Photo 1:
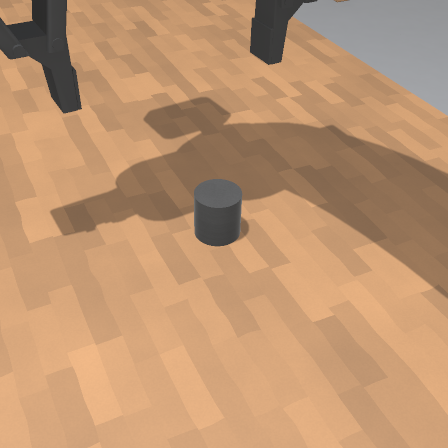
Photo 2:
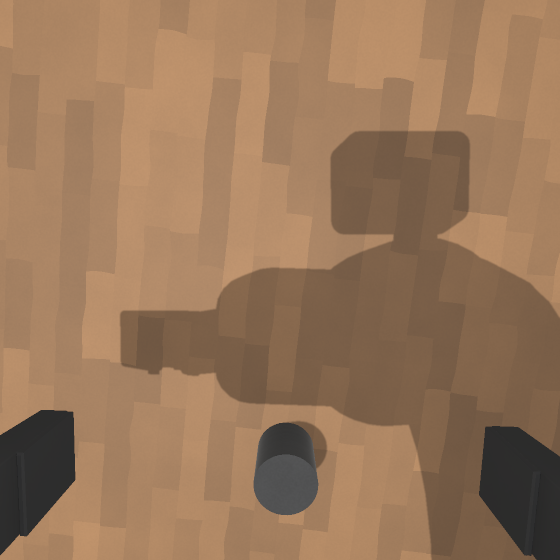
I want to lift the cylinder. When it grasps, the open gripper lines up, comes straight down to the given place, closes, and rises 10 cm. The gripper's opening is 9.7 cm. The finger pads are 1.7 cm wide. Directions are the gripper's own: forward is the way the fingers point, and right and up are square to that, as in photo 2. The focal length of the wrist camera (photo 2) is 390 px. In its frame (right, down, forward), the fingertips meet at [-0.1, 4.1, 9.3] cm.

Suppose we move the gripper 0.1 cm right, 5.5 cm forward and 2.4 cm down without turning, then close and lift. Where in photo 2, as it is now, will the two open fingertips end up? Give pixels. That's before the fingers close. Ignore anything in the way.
[155, 428] and [407, 437]

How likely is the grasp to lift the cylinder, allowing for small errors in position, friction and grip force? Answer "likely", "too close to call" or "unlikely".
too close to call

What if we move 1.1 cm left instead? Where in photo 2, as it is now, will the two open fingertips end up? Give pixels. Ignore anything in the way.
[31, 444] and [436, 458]

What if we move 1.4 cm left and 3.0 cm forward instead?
[82, 393] and [388, 404]
